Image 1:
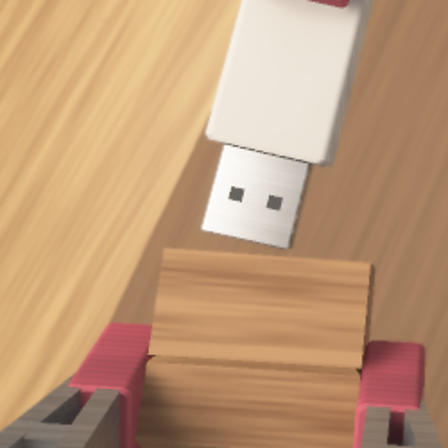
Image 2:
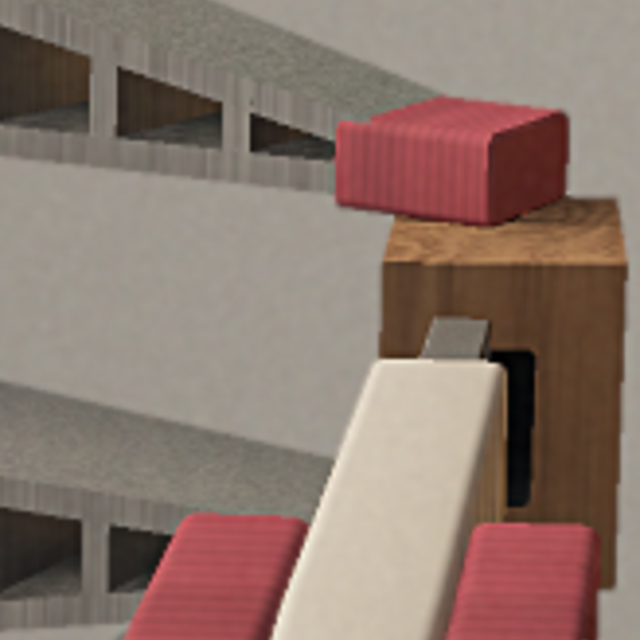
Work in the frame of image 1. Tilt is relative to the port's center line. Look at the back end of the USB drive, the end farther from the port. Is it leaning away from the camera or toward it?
Toward it

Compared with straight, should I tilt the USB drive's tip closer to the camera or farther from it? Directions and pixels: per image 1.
Closer to the camera.

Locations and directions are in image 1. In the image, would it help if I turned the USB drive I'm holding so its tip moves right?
Yes

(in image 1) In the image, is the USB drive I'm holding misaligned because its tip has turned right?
No

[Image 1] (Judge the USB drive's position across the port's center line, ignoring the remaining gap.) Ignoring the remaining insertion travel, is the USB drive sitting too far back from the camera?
No.

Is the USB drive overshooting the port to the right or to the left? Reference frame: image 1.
left

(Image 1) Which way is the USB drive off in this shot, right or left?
It's off to the left.

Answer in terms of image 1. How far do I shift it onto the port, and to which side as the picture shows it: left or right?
4 mm to the right
